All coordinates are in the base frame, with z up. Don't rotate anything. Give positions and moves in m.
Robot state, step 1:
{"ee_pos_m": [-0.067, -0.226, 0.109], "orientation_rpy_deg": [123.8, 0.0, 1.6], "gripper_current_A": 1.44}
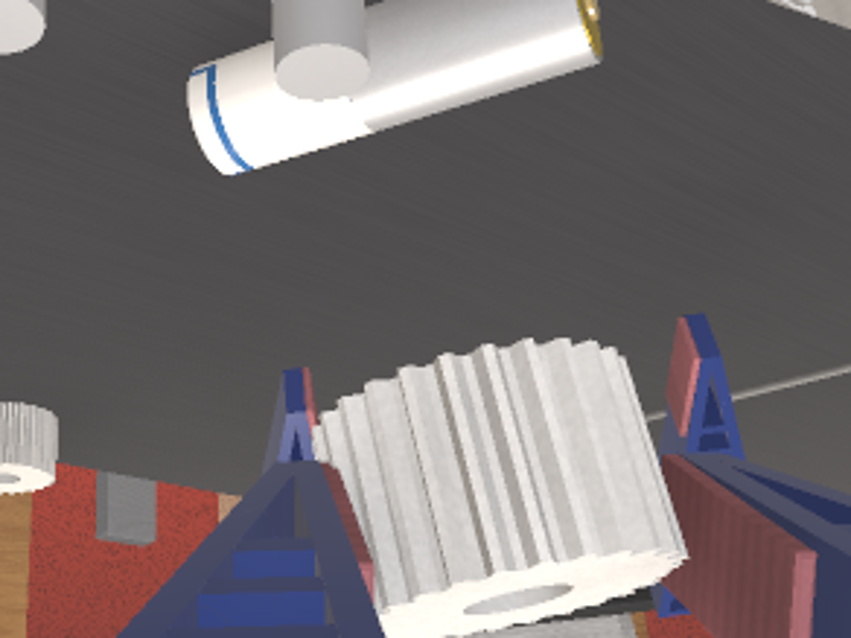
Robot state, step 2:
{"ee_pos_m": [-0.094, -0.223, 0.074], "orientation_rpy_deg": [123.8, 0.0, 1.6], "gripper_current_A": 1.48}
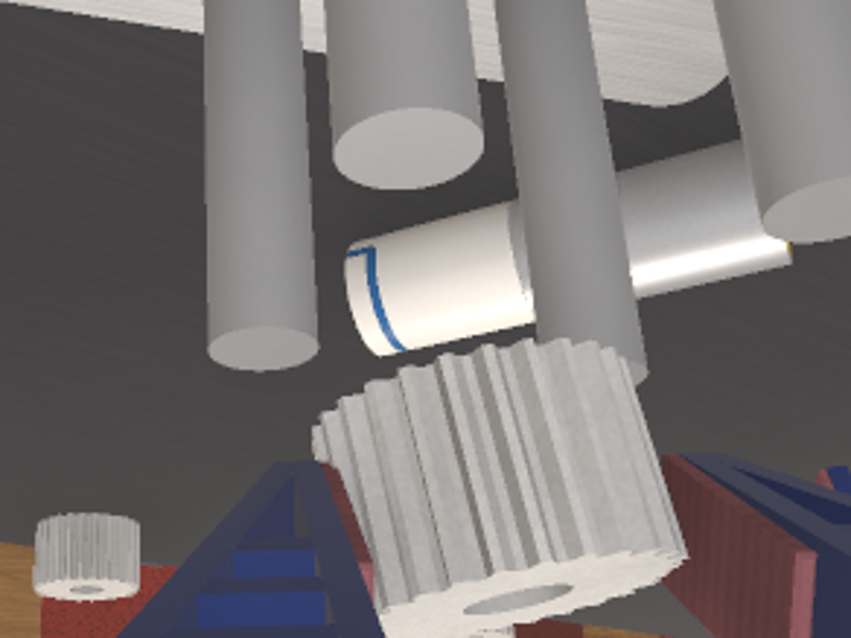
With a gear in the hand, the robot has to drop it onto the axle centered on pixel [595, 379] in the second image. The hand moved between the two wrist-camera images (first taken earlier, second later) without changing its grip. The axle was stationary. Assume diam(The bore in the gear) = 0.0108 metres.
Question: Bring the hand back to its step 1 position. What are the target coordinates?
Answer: [-0.067, -0.226, 0.109]

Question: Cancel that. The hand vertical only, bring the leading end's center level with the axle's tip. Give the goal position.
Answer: [-0.094, -0.223, 0.071]
